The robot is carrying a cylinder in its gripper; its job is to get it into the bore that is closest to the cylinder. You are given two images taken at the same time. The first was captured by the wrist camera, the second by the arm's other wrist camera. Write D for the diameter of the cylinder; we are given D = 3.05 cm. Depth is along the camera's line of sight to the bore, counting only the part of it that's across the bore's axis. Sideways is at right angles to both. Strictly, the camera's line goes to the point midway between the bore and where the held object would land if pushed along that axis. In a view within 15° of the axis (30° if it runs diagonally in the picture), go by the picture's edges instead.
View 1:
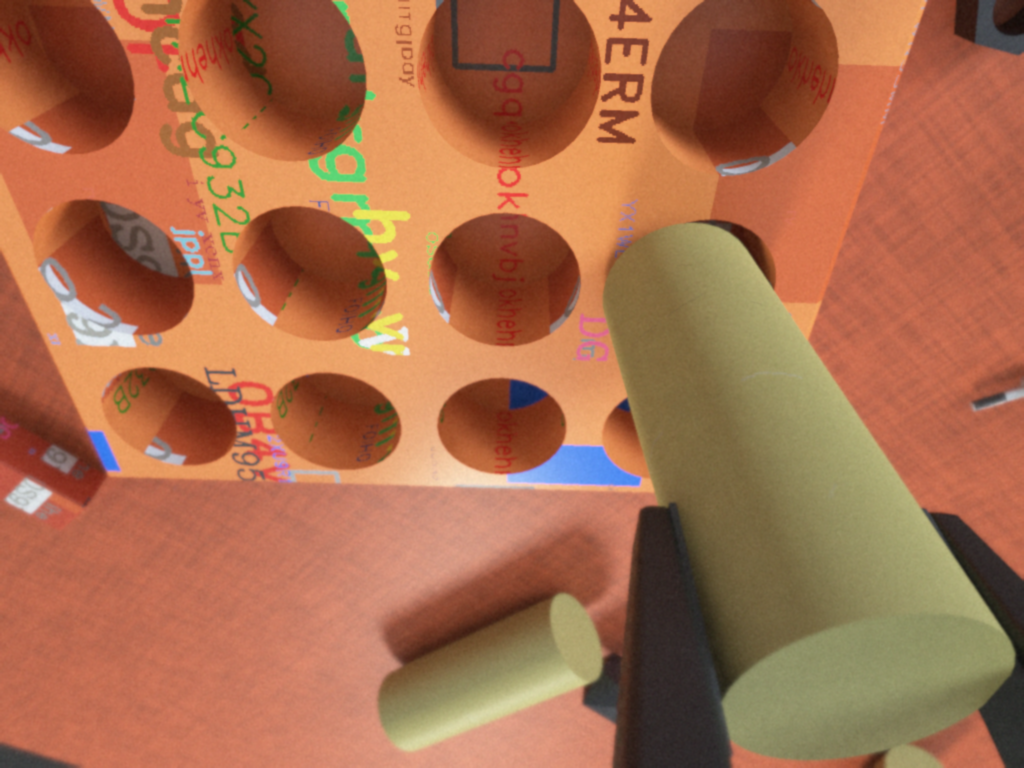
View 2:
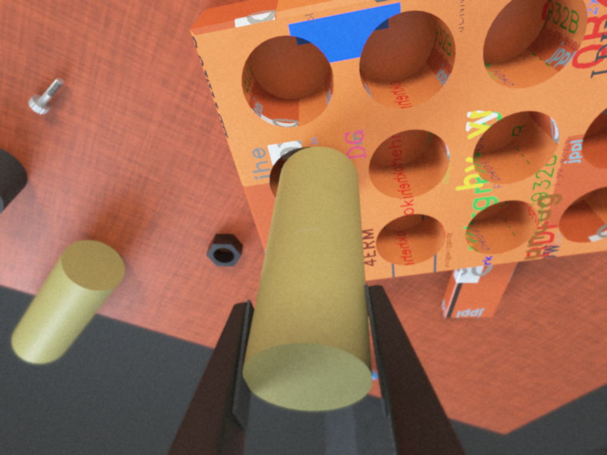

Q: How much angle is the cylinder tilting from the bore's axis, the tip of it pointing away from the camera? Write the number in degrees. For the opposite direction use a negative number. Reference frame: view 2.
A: 0
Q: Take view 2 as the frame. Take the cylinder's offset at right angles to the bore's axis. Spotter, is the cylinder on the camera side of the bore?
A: Yes
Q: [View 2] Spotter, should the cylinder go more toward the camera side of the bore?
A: No
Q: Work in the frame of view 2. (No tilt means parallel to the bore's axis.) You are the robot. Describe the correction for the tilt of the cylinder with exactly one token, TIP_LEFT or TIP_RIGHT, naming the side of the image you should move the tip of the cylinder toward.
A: TIP_LEFT
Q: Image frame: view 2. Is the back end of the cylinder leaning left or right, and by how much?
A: Left, 4°
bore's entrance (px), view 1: (698, 290)
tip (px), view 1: (677, 293)
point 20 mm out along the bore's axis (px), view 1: (719, 347)
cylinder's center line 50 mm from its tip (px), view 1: (759, 472)
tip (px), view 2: (319, 181)
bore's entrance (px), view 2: (308, 181)
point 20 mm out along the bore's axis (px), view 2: (308, 213)
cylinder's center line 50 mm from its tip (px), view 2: (313, 276)
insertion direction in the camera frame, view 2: [-0.01, -0.64, 0.76]
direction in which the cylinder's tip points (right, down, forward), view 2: [0.06, -0.65, 0.76]
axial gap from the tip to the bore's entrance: 1.1 mm
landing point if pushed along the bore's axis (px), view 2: (319, 179)
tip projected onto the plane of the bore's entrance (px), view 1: (676, 290)
